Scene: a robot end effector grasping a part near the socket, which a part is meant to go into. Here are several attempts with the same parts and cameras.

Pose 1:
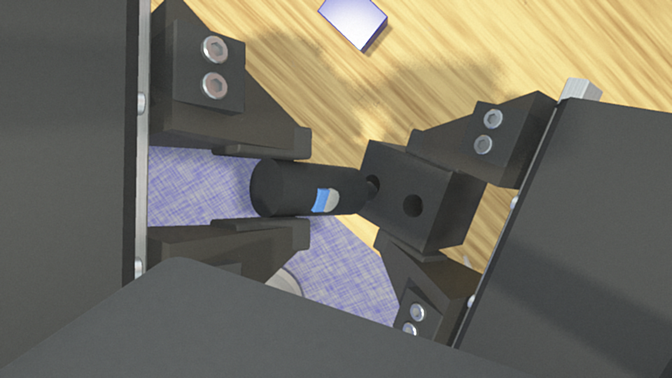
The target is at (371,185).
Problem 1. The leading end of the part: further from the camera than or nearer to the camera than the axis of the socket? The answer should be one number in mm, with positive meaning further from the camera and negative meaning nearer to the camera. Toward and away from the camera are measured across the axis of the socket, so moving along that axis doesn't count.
-2.5
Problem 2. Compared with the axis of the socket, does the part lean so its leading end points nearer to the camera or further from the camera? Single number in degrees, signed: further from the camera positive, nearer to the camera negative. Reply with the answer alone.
0
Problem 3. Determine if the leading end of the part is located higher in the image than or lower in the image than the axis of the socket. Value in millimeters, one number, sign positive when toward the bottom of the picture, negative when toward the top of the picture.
3.0
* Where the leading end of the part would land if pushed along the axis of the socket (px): (375,192)
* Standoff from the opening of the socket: 2.4 mm

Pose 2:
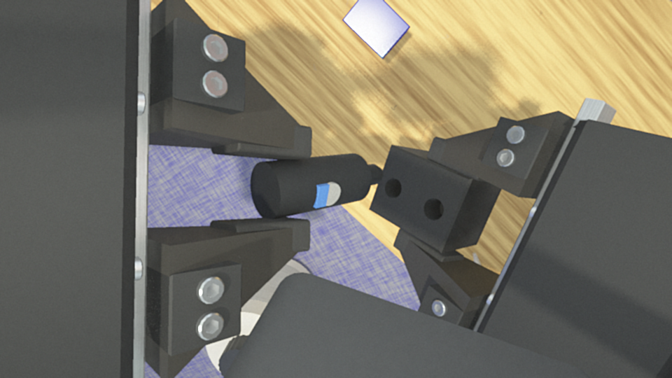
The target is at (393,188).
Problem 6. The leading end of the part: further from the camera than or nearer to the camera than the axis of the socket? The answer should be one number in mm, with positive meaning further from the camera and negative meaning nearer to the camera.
-5.0
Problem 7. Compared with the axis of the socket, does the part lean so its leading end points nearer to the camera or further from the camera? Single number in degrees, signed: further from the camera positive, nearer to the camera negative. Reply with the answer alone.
-4
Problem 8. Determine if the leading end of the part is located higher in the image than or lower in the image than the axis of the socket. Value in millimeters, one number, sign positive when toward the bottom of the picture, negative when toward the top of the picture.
-6.4
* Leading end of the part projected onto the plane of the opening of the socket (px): (402,175)
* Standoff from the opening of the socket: 18.4 mm

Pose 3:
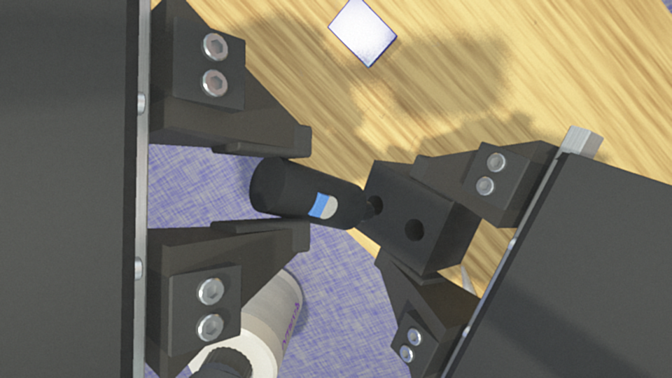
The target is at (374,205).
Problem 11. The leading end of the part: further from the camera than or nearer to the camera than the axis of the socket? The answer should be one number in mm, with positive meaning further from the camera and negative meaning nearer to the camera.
-3.3
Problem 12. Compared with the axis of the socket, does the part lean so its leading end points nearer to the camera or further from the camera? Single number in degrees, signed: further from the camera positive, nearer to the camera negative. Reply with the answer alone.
2
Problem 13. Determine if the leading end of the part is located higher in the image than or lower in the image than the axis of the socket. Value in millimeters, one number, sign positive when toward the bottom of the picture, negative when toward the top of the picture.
3.2
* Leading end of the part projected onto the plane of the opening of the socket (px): (380,212)
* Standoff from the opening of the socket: 8.2 mm

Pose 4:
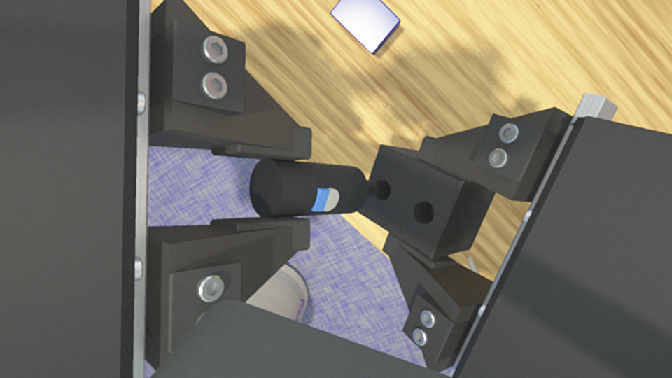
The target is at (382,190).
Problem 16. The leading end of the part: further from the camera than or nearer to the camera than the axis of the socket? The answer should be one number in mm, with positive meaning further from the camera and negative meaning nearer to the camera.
0.0
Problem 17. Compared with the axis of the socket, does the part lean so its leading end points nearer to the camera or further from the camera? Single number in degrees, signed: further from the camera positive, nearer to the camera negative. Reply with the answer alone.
0
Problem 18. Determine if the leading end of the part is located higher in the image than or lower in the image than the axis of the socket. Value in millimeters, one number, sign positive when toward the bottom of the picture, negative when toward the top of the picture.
0.0
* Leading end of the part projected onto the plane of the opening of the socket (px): (382,190)
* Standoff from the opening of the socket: 7.2 mm

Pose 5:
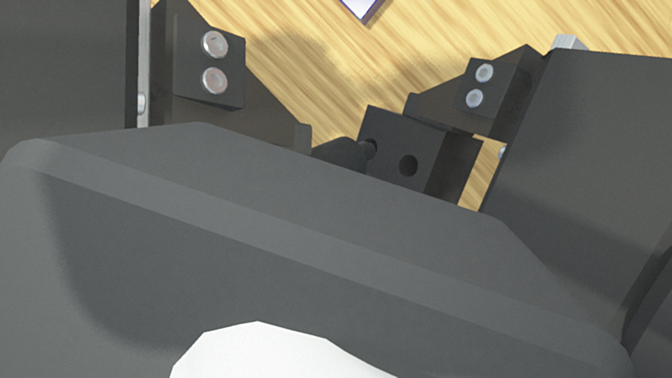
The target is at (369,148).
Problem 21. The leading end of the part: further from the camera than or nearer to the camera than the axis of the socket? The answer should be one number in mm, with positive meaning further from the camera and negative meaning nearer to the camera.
-8.5
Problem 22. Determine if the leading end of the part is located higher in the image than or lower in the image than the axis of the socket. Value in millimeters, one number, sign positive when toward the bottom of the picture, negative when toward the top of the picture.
0.5
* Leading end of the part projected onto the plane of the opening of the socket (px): (383,151)
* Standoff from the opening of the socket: 9.5 mm

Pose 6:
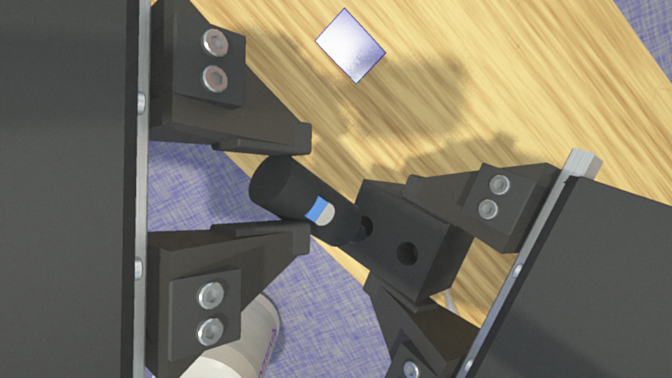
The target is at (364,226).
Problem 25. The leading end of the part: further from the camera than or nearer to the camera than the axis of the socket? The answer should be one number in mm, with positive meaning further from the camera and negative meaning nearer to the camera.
1.1
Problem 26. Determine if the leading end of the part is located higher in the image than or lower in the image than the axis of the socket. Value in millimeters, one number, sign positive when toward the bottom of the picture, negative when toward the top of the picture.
4.2
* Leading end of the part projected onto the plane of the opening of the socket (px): (362,236)
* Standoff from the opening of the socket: 1.8 mm

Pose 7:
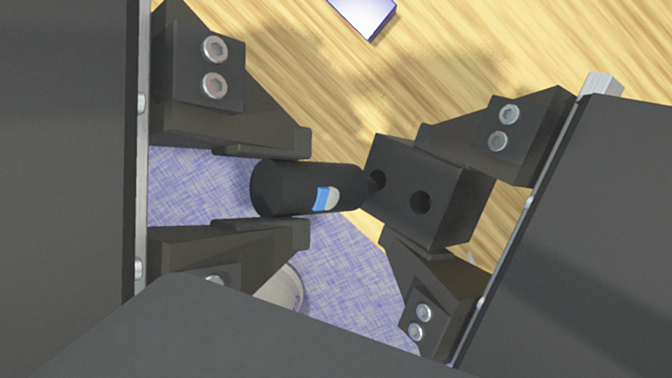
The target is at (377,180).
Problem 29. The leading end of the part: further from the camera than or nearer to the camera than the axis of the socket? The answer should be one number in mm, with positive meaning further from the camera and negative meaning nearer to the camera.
2.1
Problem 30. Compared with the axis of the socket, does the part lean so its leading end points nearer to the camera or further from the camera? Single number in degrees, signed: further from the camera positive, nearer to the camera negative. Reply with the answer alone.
0
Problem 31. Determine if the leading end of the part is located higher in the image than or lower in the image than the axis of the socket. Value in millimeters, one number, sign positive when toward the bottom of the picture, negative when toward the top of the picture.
3.0
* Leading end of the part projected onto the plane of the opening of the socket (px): (373,186)
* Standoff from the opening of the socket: 0.8 mm

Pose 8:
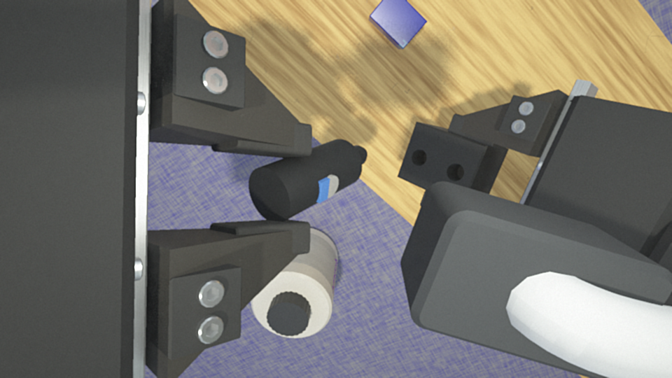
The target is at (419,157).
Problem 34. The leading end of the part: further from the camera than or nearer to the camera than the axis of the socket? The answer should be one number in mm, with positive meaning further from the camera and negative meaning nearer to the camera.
-4.7
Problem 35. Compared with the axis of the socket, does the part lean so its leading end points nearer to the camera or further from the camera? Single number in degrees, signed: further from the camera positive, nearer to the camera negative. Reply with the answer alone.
4
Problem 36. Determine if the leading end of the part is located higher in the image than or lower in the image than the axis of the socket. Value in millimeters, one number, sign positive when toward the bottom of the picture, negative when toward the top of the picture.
-0.3
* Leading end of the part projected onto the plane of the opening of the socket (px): (426,157)
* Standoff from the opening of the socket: 61.5 mm
